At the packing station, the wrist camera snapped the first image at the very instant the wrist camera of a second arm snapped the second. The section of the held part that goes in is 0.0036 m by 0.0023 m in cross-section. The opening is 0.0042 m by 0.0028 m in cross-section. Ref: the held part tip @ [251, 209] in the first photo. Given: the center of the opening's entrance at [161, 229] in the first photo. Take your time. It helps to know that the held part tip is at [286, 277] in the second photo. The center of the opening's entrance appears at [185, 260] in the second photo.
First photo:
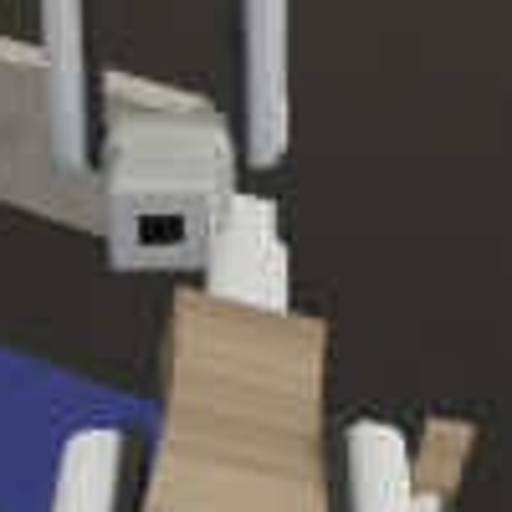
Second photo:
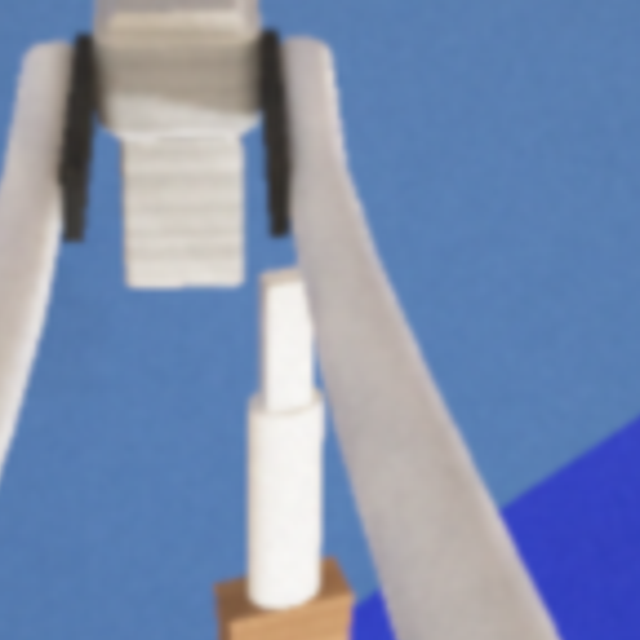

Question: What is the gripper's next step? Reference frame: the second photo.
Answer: Twist the held part 16° counterclockwise, as seen from its back end. Move the held part 7.9 mm left and 1.8 mm away from the camera. Then push it straight in.

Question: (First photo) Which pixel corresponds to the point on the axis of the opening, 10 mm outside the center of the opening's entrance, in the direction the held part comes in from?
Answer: [156, 263]

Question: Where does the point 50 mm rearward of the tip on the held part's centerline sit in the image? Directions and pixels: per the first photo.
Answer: [239, 420]

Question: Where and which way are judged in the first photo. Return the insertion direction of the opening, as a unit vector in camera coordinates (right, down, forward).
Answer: [-0.08, -0.34, 0.94]

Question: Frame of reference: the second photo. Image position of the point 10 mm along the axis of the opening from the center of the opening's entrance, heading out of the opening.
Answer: [188, 361]

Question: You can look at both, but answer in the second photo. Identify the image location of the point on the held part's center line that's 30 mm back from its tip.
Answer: [283, 562]

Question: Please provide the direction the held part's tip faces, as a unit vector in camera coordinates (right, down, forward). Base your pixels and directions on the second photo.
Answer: [0.02, -0.88, -0.48]

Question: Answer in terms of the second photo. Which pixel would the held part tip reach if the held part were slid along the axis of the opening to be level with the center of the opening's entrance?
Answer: [286, 271]

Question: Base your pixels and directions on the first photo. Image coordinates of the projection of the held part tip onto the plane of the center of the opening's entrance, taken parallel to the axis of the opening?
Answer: [251, 207]

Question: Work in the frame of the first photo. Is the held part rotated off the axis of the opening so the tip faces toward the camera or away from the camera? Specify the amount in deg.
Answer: 0°
